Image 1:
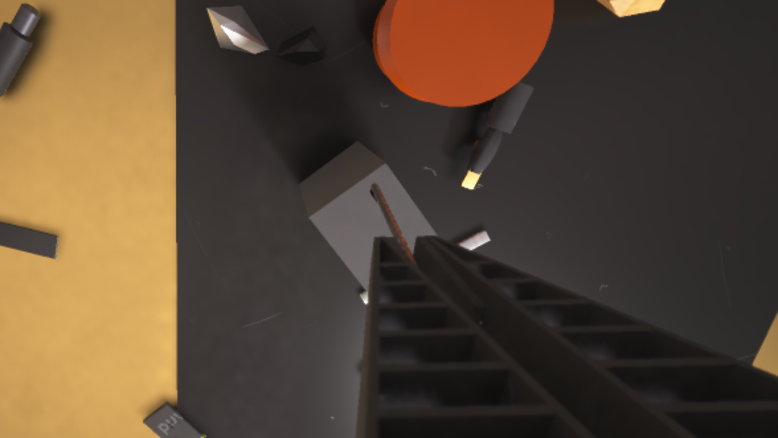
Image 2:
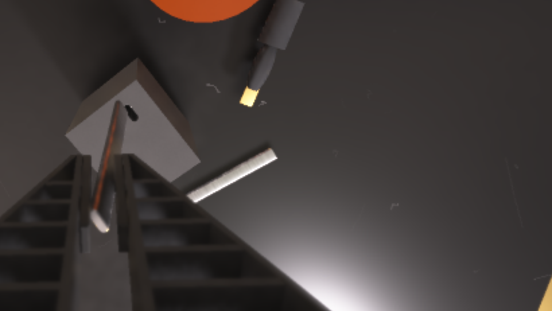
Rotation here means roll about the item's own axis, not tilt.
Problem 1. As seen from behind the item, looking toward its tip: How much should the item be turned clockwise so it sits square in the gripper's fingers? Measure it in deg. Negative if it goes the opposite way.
31
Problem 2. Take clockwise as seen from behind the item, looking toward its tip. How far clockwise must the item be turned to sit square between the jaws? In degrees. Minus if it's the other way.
31
